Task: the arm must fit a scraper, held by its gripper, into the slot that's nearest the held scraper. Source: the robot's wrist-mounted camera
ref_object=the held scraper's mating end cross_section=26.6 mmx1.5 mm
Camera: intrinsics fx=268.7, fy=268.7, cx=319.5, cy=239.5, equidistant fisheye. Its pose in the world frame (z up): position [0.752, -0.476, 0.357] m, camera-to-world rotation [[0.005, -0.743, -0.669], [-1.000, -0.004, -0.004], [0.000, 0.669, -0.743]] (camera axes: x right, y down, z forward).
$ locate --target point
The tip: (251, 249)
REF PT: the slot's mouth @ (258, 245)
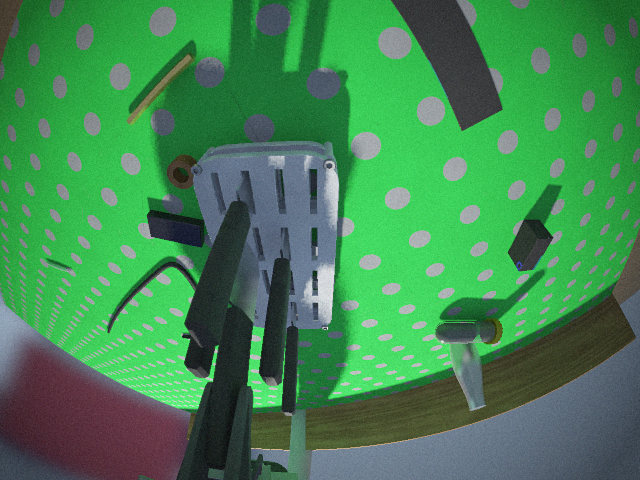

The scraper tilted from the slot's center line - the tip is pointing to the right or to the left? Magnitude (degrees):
Left, 3°
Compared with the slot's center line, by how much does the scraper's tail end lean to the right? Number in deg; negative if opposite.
3
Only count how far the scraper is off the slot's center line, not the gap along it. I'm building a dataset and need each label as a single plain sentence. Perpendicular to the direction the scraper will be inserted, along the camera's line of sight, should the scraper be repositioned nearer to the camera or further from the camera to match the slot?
It should be repositioned further from the camera.
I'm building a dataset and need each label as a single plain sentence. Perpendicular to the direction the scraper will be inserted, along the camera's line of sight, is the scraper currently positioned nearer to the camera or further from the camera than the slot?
It is positioned nearer to the camera.
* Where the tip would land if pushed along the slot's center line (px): (256, 231)
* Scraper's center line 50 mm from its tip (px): (238, 324)
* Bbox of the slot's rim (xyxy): [251, 228, 264, 260]
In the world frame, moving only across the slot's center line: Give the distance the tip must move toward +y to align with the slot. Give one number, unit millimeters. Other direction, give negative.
0.2
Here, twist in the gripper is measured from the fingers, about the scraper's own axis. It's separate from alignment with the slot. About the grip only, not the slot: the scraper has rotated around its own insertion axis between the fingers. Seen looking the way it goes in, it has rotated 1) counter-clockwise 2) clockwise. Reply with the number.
1
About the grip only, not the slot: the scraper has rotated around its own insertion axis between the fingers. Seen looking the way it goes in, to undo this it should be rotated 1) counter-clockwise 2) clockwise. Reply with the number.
2
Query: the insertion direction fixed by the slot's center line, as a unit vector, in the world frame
[0.00, 0.00, -1.00]
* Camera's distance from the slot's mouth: 17.8 cm
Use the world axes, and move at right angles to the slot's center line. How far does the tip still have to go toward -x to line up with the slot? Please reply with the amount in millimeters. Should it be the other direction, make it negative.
11.9
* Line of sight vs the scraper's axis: 45°
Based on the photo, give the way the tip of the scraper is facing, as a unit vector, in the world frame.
[0.00, 0.05, -1.00]
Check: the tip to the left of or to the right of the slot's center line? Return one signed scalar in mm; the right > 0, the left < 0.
-3.7
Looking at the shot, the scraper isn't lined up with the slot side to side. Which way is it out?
Left
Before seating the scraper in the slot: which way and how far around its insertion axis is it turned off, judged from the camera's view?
counterclockwise 14°
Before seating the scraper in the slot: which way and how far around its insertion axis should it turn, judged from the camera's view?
clockwise 14°
